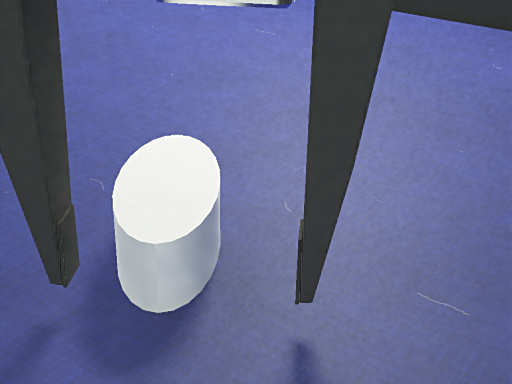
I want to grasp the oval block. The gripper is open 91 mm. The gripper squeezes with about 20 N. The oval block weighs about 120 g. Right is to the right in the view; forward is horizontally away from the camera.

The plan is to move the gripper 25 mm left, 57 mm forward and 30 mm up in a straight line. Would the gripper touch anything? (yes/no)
no
